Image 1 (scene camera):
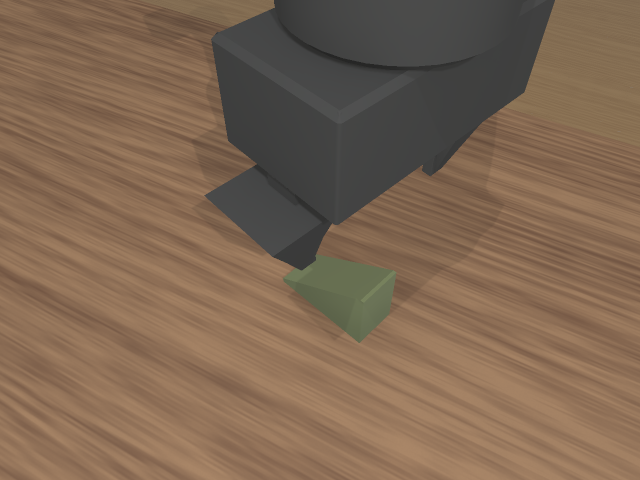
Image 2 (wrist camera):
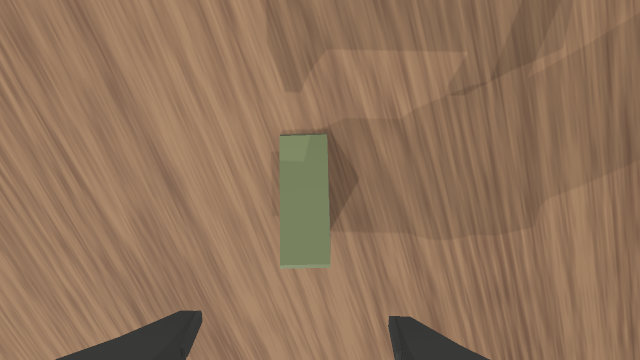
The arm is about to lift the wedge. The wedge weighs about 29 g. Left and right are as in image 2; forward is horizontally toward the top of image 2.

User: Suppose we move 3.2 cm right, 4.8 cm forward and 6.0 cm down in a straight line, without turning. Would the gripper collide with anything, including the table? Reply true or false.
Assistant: false
